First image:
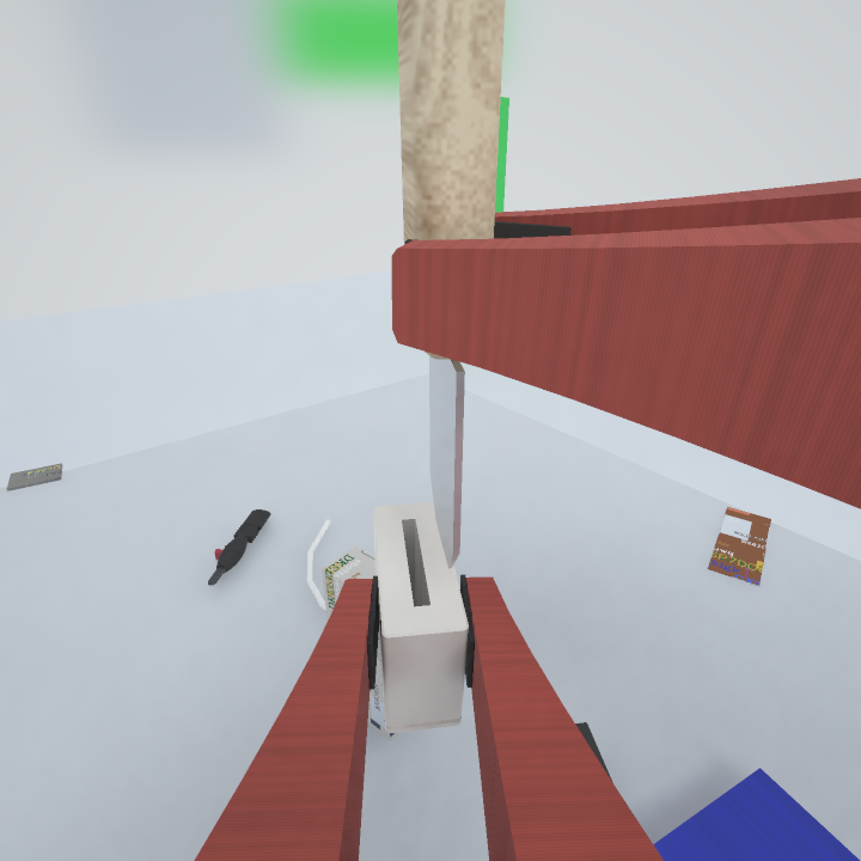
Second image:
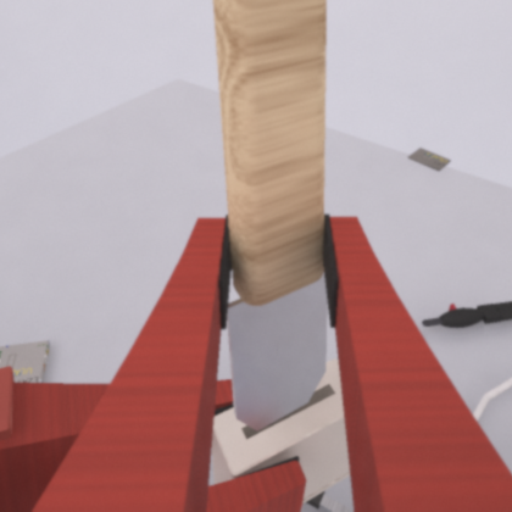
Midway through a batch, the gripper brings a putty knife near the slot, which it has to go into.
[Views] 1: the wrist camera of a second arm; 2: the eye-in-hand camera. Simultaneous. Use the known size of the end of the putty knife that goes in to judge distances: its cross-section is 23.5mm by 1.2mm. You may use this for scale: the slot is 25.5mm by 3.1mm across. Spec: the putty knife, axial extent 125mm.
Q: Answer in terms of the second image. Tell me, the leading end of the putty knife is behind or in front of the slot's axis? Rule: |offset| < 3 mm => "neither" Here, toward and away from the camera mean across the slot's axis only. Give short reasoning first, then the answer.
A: The second image: tip at (282, 415), slot at (289, 410)
The first image: tip at (443, 542), slot at (414, 558)
Let g be the gap along the axis, d the offset away from the second image's camera, and s the offset to the right in the second image
s ≈ -1.7 mm
In the second image it looks -1.1 mm out along the axis: 0.57 g + 0.82 d + 0.01 s = -1.1
In the first image it looks 5.4 mm across the axis (right is positive): -0.92 d + 0.38 s = 5.4
Solving: g = 7.6 mm, d = -6.6 mm
Answer: in front
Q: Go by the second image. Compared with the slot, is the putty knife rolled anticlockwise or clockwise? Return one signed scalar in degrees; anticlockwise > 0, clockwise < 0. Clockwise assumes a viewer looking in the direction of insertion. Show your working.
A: Across its tip, its midline runs from (256, 429) to (307, 401)
Matched to the slot, that would run from (256, 429) to (307, 402)
So it's rolled about 1° anticlockwise
Answer: 1
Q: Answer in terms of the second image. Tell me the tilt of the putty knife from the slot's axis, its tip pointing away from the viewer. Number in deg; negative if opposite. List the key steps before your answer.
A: If it were straight, the putty knife would be seen about 34° from end-on
It's seen about 35° from end-on
Its tail end leans 35 - 34 = 1° away from the viewer, so its tip points toward the viewer
Answer: -1
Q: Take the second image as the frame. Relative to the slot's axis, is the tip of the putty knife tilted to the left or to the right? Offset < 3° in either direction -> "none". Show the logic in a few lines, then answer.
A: Tip at (282, 415)
50 mm back along its center line: (277, 248)
If it were straight, that would be at (285, 251)
The difference has a component of 7.5 px to the left
At about 4.99 px/mm, that's 7.5 / 4.99 = 1.5 mm
Its tail end leans asin(1.5 / 50) = 2° that way, so its tip points to the right
Answer: none
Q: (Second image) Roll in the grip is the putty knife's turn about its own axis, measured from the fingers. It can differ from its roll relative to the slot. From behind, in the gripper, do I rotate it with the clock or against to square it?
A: with
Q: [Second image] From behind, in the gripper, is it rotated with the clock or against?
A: against
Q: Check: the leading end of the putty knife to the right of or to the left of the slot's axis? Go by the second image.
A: left
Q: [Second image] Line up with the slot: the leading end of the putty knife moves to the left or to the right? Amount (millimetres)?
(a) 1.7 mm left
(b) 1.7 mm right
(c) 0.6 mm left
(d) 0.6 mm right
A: b
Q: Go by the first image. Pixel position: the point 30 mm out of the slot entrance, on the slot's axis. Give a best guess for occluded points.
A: (415, 429)
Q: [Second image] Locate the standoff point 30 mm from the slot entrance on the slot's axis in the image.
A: (291, 324)
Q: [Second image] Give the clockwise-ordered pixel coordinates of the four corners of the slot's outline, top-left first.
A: (241, 428), (329, 383), (335, 393), (246, 439)
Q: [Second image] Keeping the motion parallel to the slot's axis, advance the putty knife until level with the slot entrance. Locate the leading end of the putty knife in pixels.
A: (282, 436)
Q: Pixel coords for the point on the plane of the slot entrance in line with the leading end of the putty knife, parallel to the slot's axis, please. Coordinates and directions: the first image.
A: (442, 572)
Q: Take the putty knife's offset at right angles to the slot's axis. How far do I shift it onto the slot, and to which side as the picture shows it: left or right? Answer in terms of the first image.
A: 5.5 mm to the left
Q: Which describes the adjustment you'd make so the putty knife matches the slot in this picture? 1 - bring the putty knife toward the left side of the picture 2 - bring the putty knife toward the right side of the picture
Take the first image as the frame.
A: 1
